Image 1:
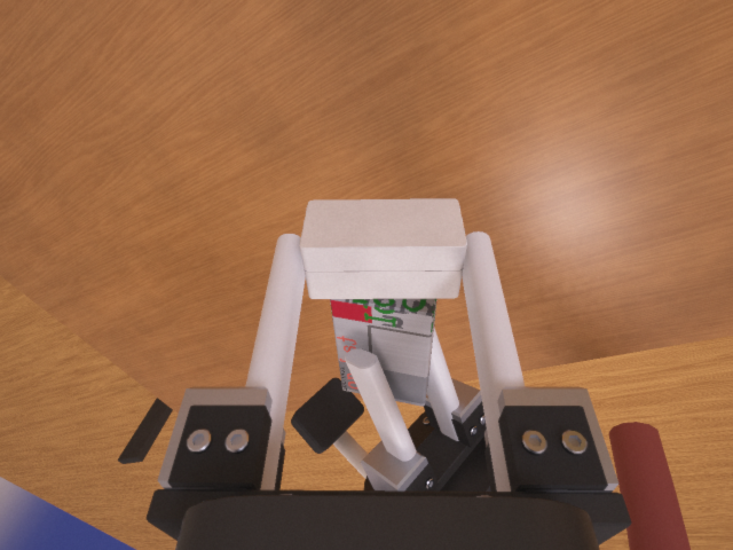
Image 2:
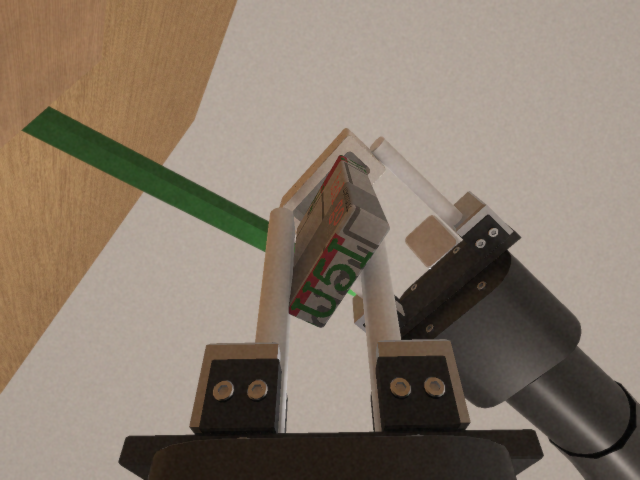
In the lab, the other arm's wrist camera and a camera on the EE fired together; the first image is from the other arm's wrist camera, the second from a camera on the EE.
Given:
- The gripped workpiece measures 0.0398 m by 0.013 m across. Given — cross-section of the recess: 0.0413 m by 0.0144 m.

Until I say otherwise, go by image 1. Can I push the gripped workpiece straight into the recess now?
No. Turn the gripped workpiece 12.9 degrees clockwise, as seen from its tail end. Then guide it straight in.
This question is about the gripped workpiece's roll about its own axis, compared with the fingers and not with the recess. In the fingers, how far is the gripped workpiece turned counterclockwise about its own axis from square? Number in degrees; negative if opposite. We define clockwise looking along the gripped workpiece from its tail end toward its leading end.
-30.3
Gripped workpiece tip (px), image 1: (383, 293)
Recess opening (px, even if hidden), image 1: (383, 273)
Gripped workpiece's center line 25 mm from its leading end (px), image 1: (384, 334)
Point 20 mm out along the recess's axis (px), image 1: (383, 309)
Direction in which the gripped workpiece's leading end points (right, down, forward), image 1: [-0.03, -0.72, -0.69]
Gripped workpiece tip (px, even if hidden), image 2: (329, 199)
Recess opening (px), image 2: (330, 192)
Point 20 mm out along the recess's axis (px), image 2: (331, 206)
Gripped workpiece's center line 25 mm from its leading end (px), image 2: (331, 220)
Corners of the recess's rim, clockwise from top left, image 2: (349, 149), (372, 170), (312, 232), (290, 213)
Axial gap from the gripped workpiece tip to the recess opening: 11.5 mm
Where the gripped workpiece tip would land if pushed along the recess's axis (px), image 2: (329, 192)
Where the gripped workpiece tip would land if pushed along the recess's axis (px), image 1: (383, 272)
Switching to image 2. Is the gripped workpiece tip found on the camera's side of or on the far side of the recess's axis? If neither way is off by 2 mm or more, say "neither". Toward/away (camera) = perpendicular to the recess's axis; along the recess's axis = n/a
neither
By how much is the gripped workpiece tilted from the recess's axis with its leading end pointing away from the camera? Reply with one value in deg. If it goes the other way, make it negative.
-1.2
